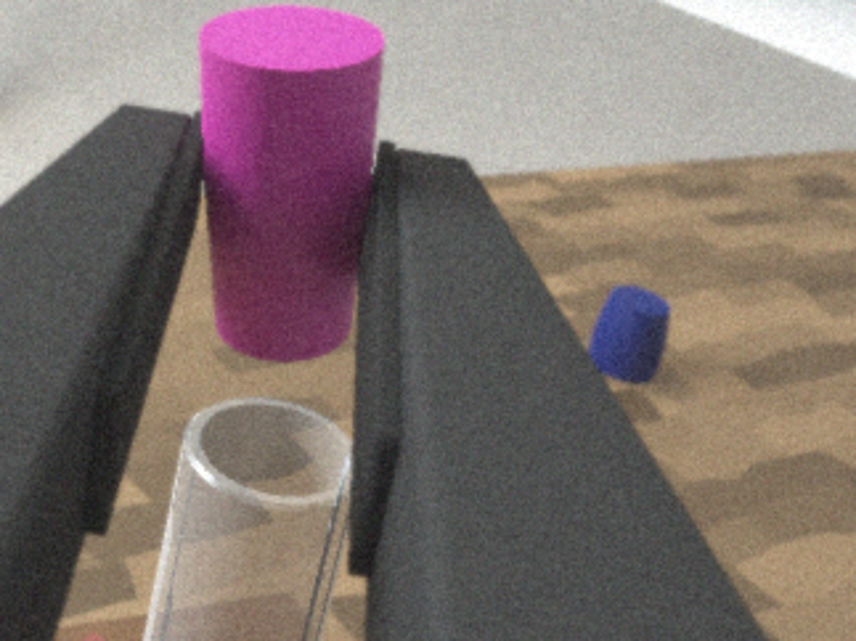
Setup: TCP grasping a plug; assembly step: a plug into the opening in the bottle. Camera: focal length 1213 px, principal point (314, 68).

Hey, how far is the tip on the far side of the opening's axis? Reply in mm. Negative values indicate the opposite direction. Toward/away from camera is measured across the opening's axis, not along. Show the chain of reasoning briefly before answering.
Tip at (283, 322), opening at (275, 447)
Gap along the axis ≈ 15.5 mm
Pushed straight in, it lands at (246, 487)
Its miss has a component of 45.4 px to the near side
Scale that way ≈ 7.06 px/mm
Offset = 45.4 / 7.06 = 6.4 mm
=> -6.4
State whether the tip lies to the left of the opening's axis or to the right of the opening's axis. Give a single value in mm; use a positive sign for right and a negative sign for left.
-1.6
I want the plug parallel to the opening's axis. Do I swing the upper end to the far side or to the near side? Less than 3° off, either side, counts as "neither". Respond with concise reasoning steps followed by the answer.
If it were straight, the plug would be seen about 62° from end-on
It's seen about 56° from end-on
Its upper end leans 62 - 56 = 6° to the near side, so its tip points to the far side
=> far side
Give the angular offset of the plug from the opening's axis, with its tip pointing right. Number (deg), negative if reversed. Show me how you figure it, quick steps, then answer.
Tip at (283, 322)
20 mm back along its center line: (290, 87)
If it were straight, that would be at (335, 84)
The difference has a component of 42.8 px left
At about 13.67 px/mm, that's 42.8 / 13.67 = 3.1 mm
Its upper end leans asin(3.1 / 20) = 9° that way, so its tip points right
=> +9
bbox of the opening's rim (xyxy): [200, 404, 349, 496]
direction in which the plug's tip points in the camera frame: [-0.04, 0.93, 0.37]
